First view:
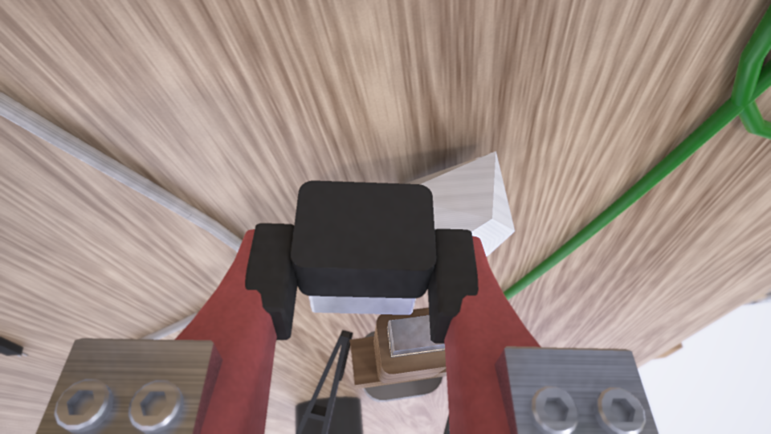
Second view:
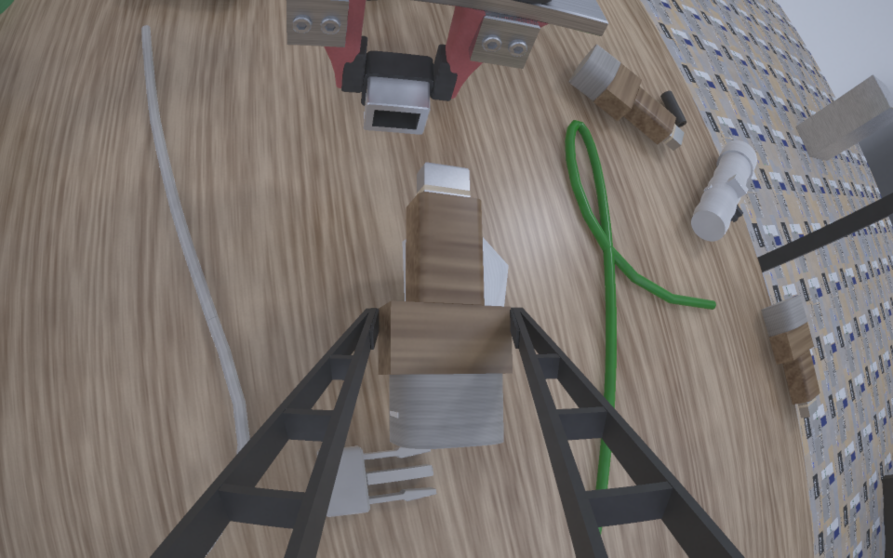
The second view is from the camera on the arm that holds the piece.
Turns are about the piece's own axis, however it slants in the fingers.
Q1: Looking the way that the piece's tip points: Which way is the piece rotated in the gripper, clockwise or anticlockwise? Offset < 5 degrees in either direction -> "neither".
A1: Clockwise
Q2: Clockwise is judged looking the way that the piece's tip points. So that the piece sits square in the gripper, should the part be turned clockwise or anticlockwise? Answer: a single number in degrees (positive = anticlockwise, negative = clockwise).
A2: 21
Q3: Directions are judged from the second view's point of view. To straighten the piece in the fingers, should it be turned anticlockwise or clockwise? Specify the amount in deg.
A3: Anticlockwise, 21 degrees
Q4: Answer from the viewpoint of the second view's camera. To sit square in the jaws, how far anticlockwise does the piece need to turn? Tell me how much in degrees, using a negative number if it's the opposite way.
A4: 21
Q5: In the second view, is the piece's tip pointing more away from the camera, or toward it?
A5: Away
